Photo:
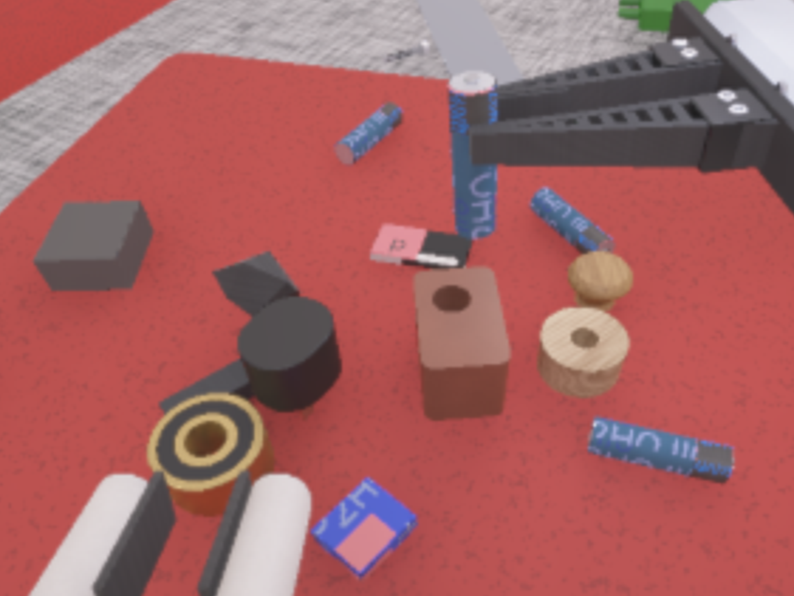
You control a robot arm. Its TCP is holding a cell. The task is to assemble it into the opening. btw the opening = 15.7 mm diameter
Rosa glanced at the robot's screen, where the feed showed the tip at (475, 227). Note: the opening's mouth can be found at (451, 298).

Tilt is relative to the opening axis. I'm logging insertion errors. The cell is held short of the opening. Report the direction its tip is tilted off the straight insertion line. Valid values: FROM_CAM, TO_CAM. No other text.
TO_CAM
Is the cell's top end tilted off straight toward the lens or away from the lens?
Away from the lens, 3 degrees.
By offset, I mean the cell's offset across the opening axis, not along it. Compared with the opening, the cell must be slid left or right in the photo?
Left
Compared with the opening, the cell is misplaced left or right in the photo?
Right
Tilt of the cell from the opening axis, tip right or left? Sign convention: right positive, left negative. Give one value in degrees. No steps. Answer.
3
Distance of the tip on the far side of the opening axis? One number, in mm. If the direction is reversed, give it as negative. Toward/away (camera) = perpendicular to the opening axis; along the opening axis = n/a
-5.2
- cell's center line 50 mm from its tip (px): (472, 81)
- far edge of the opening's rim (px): (452, 285)
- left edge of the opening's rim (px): (432, 298)
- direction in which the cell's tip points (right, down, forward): [0.08, 0.66, 0.75]
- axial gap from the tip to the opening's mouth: 39.3 mm
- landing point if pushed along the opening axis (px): (472, 308)
